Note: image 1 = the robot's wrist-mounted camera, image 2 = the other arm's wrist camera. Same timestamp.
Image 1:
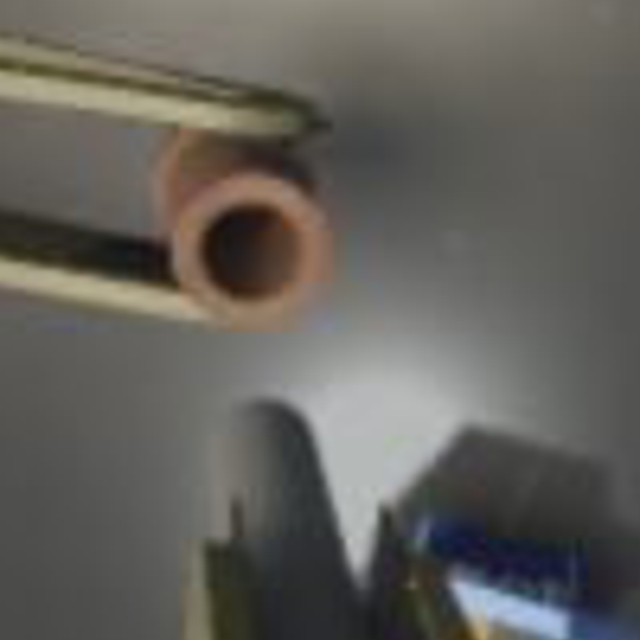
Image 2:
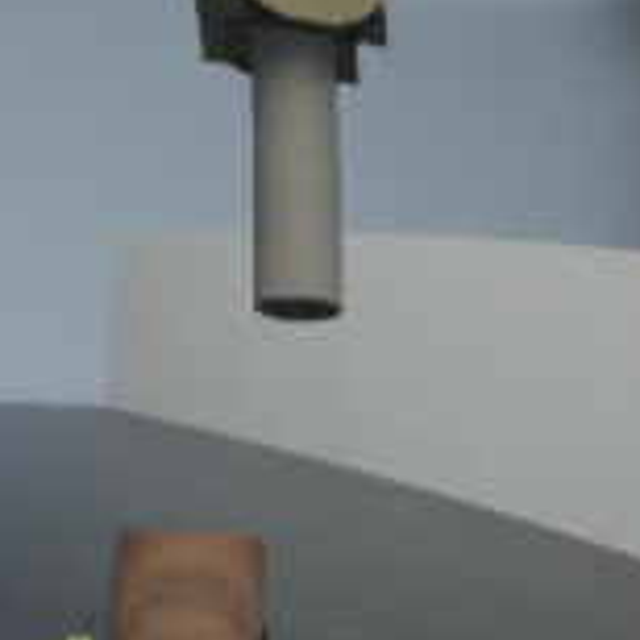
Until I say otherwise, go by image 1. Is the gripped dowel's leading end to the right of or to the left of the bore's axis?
left
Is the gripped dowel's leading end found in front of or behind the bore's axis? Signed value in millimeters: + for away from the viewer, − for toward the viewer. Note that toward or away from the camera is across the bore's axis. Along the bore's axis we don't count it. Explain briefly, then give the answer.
Image 1: tip at (262, 449), bore at (251, 252)
Image 2: tip at (297, 309), bore at (191, 537)
Let g be the gap along the axis, d the offset away from image 1's camera, and s the offset to the right in image 1
s ≈ -3.9 mm
In image 1 it looks 19.6 mm out along the axis: 0.29 g + 0.96 d + 0.03 s = 19.6
In image 2 it looks 29.5 mm out along the axis: 1.0 g - 0.04 d - 0.07 s = 29.5
Solving: g = 29.7 mm, d = 11.6 mm
=> 11.6
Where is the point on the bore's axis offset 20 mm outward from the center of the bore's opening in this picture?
(266, 305)
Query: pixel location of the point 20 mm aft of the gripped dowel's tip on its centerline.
(279, 534)
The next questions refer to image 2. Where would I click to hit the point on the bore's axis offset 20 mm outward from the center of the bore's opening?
(199, 374)
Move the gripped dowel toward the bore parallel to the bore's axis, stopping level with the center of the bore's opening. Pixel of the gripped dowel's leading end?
(289, 546)
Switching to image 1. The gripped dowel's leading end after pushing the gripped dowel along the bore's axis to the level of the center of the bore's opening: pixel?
(242, 352)
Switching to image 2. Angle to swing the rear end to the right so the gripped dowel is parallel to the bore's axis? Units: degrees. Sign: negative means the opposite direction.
0
